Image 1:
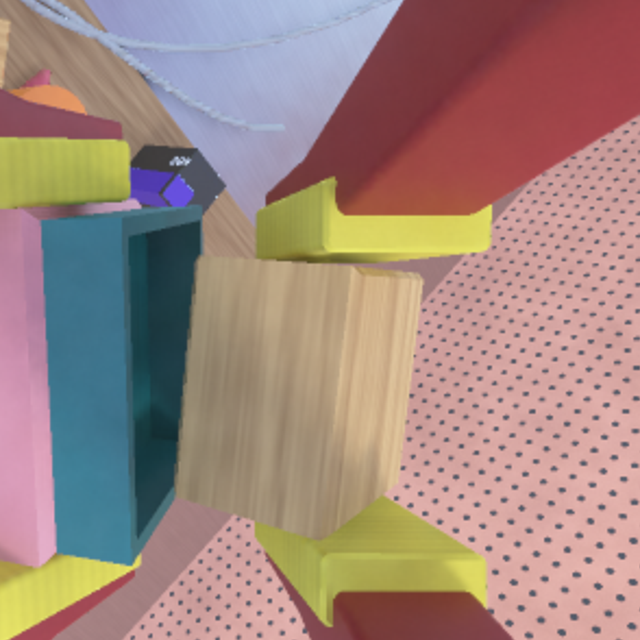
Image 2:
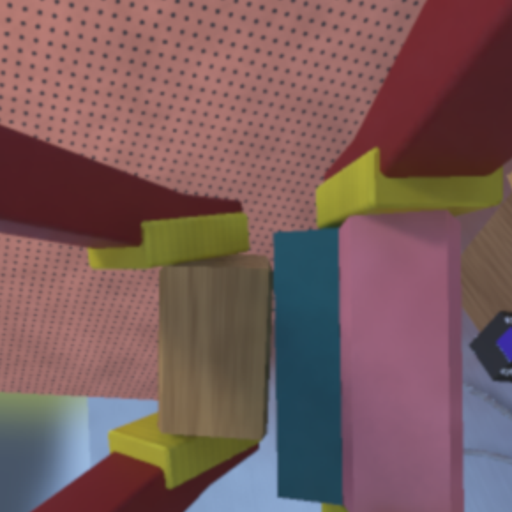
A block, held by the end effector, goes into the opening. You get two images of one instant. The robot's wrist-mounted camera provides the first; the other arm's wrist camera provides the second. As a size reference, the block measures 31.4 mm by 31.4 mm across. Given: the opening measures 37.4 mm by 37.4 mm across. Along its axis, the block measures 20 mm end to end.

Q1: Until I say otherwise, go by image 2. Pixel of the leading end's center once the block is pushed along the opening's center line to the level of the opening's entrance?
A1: (305, 338)

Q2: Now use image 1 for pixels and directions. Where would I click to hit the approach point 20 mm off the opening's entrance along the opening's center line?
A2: (323, 366)

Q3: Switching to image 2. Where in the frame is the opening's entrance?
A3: (300, 352)

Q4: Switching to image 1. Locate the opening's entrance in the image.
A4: (172, 359)

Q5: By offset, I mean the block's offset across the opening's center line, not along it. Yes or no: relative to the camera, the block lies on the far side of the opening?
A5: Yes

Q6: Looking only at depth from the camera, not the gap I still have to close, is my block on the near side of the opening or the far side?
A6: It's on the far side.

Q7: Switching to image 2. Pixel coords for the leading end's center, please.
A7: (268, 337)

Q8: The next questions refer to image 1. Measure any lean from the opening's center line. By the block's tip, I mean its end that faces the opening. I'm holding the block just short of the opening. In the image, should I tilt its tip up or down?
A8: Down

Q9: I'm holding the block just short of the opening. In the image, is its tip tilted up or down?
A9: Up

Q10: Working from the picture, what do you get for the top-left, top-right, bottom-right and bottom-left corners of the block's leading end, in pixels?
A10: (195, 262), (282, 269), (263, 450), (173, 486)

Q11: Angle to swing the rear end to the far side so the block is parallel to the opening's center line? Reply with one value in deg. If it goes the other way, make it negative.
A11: 14

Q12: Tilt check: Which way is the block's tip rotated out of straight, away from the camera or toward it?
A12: The tip is rotated 14° away from the camera.

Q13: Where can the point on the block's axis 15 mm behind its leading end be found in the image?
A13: (339, 385)

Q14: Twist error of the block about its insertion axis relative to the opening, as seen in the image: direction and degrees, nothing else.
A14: clockwise 7°

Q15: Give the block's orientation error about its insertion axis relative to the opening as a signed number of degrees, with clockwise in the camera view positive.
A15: 7°

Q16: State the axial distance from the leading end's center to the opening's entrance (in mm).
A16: 7.4

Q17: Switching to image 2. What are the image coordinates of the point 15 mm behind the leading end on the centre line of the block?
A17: (194, 334)

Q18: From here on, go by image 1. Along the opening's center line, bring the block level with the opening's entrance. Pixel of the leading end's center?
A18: (182, 364)

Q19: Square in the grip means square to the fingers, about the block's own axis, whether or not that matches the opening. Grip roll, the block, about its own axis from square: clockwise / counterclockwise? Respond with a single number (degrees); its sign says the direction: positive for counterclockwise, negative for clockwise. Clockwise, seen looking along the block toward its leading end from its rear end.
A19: 0

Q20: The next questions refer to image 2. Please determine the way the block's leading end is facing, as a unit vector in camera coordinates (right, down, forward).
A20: [0.99, 0.03, -0.15]

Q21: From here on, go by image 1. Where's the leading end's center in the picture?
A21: (233, 367)

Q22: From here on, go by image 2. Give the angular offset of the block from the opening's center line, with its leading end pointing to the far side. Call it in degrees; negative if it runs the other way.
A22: 15

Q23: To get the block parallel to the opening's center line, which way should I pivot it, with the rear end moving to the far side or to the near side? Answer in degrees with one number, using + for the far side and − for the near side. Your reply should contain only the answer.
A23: 15
